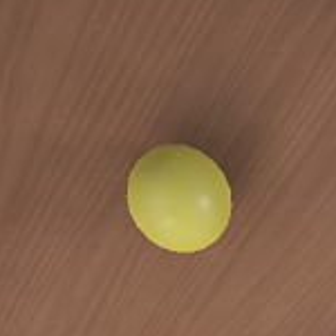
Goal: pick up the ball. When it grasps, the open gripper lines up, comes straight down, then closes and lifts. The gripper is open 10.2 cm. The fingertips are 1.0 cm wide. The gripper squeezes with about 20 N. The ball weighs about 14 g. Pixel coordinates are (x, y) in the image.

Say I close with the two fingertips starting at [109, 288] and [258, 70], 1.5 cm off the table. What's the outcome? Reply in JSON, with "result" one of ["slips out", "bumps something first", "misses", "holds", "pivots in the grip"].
{"result": "holds"}
